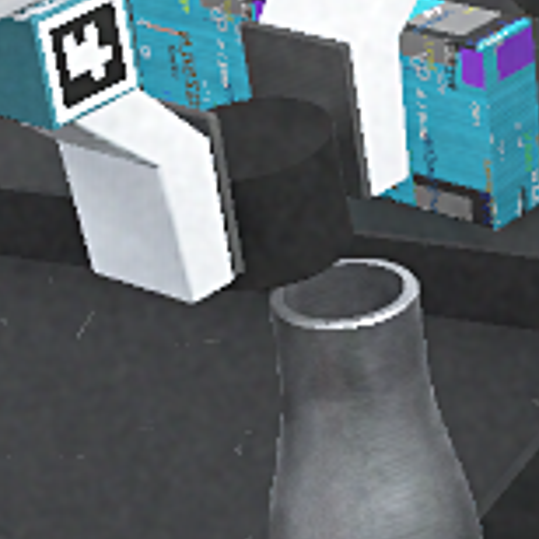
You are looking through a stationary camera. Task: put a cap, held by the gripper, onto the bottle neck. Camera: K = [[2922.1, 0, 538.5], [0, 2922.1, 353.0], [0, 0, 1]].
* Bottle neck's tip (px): [343, 290]
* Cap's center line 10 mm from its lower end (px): [257, 192]
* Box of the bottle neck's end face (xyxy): [272, 258, 415, 324]
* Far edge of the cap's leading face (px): [264, 207]
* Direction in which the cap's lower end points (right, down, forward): [0.13, 0.84, 0.52]
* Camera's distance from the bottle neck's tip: 45.8 cm
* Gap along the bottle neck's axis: 0.0040 m
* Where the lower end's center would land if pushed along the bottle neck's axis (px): [271, 270]

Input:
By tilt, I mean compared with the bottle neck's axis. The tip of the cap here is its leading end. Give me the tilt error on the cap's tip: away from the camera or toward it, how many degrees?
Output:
Away from the camera, 3°

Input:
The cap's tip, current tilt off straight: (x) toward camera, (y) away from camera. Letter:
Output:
y

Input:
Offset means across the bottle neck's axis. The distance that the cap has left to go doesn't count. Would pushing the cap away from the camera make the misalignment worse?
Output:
Yes

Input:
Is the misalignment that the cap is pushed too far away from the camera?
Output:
Yes
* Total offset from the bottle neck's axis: 0.0150 m
